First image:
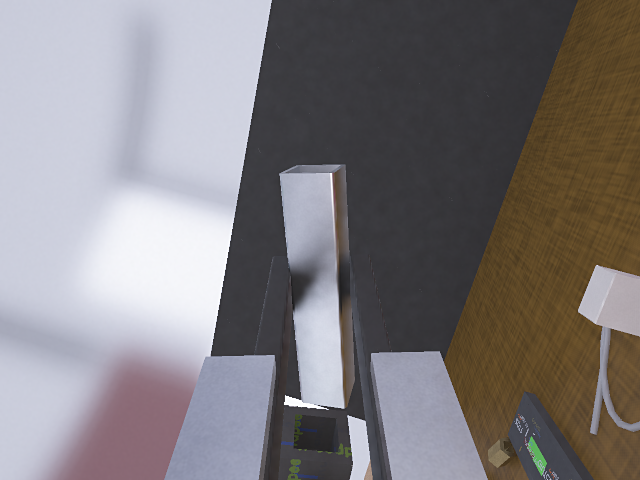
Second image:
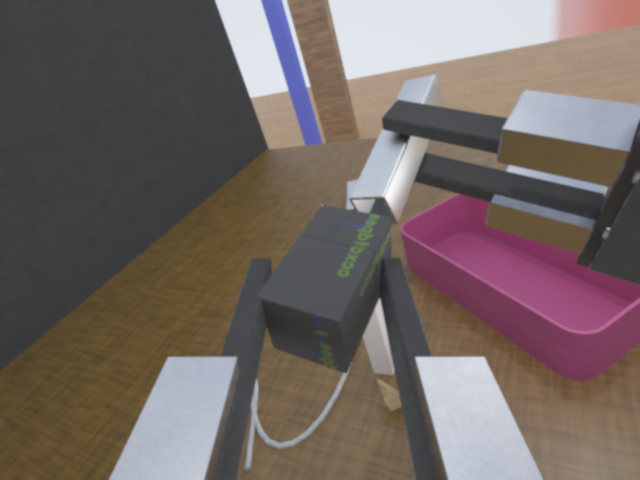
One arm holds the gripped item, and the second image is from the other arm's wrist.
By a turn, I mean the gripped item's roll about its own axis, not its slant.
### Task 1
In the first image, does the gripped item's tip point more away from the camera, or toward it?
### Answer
away

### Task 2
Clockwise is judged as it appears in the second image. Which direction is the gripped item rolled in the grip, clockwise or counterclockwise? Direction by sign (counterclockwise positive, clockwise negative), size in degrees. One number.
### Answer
+16

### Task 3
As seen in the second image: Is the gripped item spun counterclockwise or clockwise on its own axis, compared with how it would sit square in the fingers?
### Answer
counterclockwise

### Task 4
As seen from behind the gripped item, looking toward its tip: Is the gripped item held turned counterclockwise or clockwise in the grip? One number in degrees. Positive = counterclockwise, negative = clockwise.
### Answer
-16

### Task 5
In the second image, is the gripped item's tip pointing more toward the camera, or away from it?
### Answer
toward

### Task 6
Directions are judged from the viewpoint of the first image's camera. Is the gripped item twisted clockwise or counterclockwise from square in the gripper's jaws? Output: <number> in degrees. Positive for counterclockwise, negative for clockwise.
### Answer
-16
